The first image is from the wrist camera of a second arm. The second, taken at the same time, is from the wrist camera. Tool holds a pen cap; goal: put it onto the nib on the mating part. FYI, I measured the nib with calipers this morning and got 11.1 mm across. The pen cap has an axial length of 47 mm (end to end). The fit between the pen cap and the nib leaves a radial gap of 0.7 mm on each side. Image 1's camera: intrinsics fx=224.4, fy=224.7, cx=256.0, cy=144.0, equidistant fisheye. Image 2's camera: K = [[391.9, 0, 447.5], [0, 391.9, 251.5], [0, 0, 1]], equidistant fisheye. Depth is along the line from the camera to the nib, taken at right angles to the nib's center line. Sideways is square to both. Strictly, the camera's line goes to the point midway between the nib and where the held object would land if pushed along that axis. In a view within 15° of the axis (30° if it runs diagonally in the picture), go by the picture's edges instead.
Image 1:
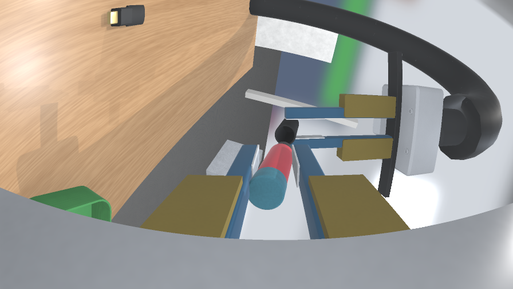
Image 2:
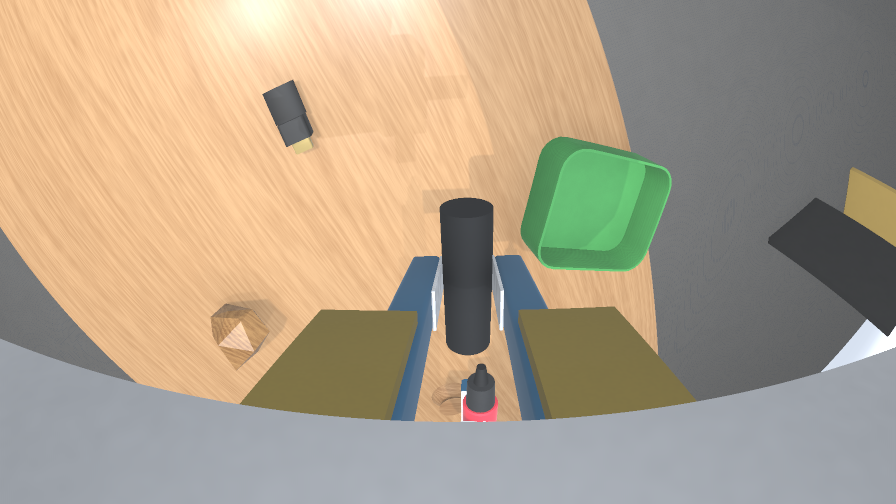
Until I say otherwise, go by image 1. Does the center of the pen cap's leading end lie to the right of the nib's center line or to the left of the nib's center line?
Left
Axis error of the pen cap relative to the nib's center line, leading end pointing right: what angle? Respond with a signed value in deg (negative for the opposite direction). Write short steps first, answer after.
Leading end at (285, 135)
30 mm back along its center line: (289, 127)
If it were straight, that would be at (289, 127)
The difference has a component of 0.0 px left
At about 1.24 px/mm, that's 0.0 / 1.24 = 0.0 mm
Its rear end leans asin(0.0 / 30) = 0° that way
Answer: 0
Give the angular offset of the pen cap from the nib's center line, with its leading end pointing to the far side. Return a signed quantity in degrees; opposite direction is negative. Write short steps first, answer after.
Leading end at (285, 135)
30 mm back along its center line: (289, 127)
If it were straight, that would be at (289, 127)
The difference has a component of 0.0 px to the far side
At about 1.22 px/mm, that's 0.0 / 1.22 = 0.0 mm
Its rear end leans asin(0.0 / 30) = 0° that way
Answer: 0
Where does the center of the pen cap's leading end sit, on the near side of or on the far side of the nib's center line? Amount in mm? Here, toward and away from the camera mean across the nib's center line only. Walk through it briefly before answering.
Image 1: leading end at (285, 135), nib at (284, 146)
Image 2: leading end at (468, 340), nib at (481, 366)
Let g be the gap along the axis, d the offset away from image 1's camera, and s the offset to the right in image 1
s ≈ -2.7 mm
In image 1 it looks 7.0 mm out along the axis: 0.28 g - 0.96 d - 0.03 s = 7.0
In image 2 it looks 8.5 mm out along the axis: 0.7 g + 0.31 d - 0.64 s = 8.5
Solving: g = 11.4 mm, d = -3.9 mm
Answer: 3.9 mm to the near side
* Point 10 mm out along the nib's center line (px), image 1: (286, 142)
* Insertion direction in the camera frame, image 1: [-0.23, 0.25, -0.94]
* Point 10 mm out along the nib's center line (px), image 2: (482, 345)
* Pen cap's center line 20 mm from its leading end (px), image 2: (467, 291)
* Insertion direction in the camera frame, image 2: [0.03, 0.88, 0.48]
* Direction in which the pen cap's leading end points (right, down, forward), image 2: [0.03, 0.88, 0.48]
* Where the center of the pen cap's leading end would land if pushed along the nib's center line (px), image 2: (468, 365)
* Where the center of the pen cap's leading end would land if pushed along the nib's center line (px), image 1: (283, 139)
